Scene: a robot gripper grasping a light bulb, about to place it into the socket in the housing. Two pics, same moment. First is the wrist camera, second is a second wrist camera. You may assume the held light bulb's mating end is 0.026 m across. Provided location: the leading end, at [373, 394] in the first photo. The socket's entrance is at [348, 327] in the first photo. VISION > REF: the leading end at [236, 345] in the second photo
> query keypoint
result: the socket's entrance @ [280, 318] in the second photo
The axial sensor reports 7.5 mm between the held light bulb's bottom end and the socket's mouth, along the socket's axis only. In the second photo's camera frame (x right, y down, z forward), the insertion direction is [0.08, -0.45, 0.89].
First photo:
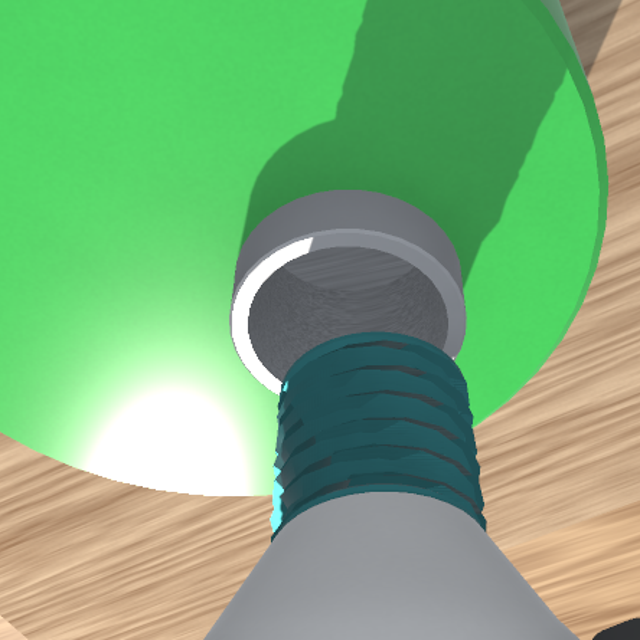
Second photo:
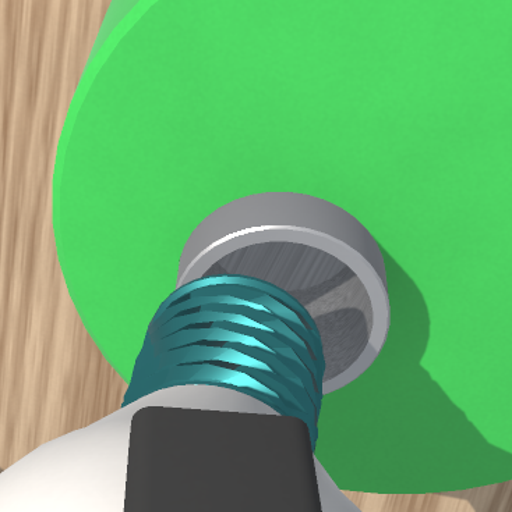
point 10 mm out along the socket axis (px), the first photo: [347, 377]
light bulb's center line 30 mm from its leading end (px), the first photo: [381, 591]
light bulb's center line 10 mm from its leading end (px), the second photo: [226, 388]
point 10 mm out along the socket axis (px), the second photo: [279, 361]
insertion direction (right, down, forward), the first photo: [-0.02, -0.56, 0.83]
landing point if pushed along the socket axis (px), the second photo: [238, 313]
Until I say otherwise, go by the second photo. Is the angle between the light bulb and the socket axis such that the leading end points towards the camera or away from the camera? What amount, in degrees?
away, 2°
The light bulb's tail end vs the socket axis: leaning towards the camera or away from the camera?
towards
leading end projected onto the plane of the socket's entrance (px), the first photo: [372, 357]
